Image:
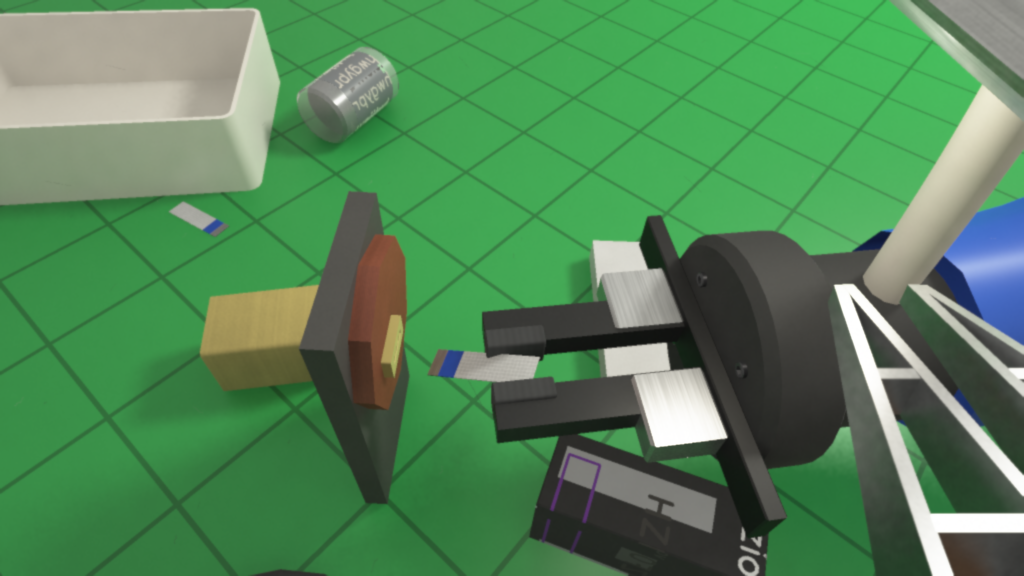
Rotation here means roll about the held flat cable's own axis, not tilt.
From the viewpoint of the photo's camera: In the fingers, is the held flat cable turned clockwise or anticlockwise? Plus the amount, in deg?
7 degrees clockwise
